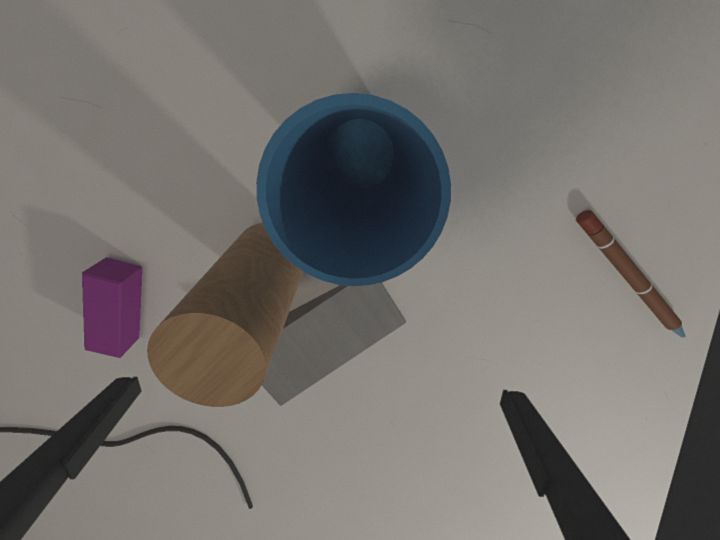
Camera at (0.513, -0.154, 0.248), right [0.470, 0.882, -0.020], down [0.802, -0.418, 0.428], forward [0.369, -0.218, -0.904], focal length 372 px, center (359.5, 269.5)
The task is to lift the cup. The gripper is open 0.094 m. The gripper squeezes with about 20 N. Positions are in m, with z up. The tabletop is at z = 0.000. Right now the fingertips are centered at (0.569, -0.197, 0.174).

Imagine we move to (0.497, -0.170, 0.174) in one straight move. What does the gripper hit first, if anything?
Nothing

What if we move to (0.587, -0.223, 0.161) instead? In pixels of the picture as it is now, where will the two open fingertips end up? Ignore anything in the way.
(141, 421) and (430, 432)

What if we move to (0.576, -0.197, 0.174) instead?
(158, 401) and (509, 414)
